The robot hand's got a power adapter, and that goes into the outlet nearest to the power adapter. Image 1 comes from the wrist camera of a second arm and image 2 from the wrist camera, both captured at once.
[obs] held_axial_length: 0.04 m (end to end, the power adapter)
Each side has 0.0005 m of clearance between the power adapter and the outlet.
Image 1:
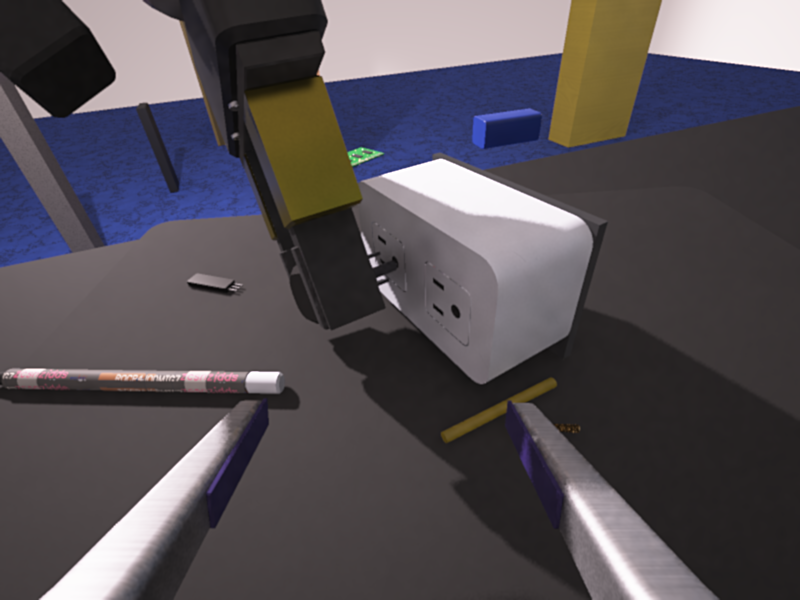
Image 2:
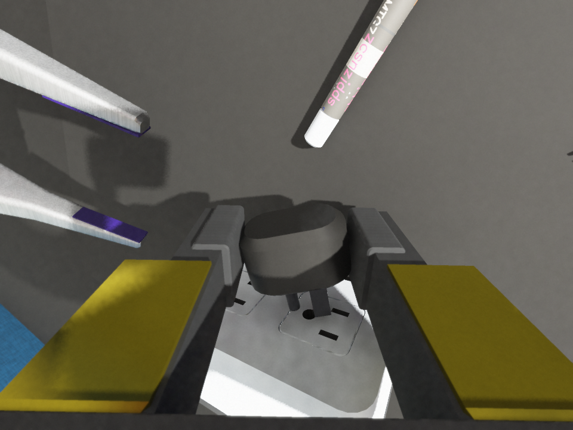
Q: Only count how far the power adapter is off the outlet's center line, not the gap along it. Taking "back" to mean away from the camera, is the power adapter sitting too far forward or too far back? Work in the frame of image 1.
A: too far forward
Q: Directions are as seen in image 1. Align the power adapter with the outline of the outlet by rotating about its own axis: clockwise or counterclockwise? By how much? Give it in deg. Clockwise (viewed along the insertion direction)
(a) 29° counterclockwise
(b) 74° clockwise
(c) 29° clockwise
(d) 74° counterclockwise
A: c
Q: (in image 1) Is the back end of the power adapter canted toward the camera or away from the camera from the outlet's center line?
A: toward
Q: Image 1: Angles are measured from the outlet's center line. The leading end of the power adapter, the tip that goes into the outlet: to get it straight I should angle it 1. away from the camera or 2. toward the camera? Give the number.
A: 2
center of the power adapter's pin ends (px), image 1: (387, 266)
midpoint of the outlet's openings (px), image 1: (388, 256)
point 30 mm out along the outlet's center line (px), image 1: (328, 278)
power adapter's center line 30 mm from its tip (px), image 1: (328, 289)
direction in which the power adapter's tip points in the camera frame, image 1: [0.79, -0.35, 0.51]
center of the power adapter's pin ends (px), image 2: (308, 305)
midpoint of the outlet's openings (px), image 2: (322, 318)
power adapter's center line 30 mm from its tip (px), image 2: (294, 243)
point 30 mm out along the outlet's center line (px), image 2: (320, 256)
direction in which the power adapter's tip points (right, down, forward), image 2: [0.21, 0.88, 0.42]
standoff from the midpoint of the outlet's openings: 0.0043 m
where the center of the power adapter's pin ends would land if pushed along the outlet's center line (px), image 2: (309, 313)
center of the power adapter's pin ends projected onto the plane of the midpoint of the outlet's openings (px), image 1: (395, 263)
